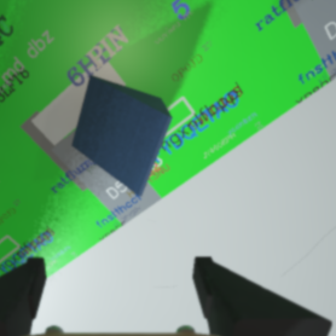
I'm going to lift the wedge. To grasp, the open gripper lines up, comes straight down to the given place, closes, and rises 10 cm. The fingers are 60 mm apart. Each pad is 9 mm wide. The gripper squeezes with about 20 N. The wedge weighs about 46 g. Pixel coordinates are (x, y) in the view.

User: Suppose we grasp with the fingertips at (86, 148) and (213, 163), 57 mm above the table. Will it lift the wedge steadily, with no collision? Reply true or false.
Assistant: false
